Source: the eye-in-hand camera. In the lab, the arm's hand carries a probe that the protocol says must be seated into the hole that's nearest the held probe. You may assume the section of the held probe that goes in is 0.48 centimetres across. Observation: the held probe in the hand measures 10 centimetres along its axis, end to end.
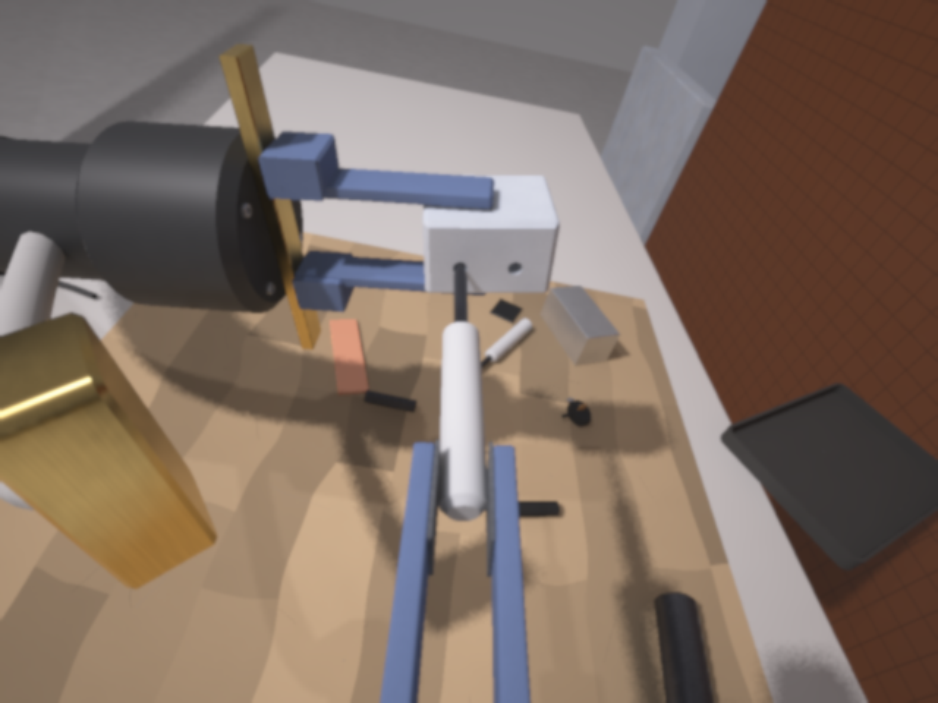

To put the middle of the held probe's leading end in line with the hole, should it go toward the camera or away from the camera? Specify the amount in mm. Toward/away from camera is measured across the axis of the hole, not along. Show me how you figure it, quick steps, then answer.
Tip at [460, 263], hole at [460, 268]
Gap along the axis ≈ 0.2 mm
Pushed straight in, it lands at [460, 263]
Its miss has a component of 5.0 px toward the camera
Scale that way ≈ 2.22 px/mm
Offset = 5.0 / 2.22 = 2.3 mm
So: Away, 2.3 mm

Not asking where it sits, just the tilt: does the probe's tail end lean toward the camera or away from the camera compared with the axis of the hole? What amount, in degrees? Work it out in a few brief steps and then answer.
Tip at [460, 263]
50 mm back along its center line: [461, 359]
If it were straight, that would be at [464, 359]
The difference has a component of 0.3 px toward the camera
At about 2.33 px/mm, that's 0.3 / 2.33 = 0.1 mm
Its tail end leans asin(0.1 / 50) = 0° that way
So: 0°

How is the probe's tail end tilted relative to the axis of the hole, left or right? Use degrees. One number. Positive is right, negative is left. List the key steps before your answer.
Tip at [460, 263]
50 mm back along its center line: [461, 359]
If it were straight, that would be at [464, 359]
The difference has a component of 2.9 px left
At about 3.32 px/mm, that's 2.9 / 3.32 = 0.9 mm
Its tail end leans asin(0.9 / 50) = 1° that way, so its tip points right
So: -1

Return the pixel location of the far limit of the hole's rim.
[460, 274]

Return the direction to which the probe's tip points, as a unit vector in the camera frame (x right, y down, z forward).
[-0.02, -0.70, 0.71]

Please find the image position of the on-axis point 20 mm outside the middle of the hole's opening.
[461, 302]

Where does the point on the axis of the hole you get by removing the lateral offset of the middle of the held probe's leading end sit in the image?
[460, 268]

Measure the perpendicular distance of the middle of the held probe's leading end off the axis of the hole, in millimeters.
2.3 mm
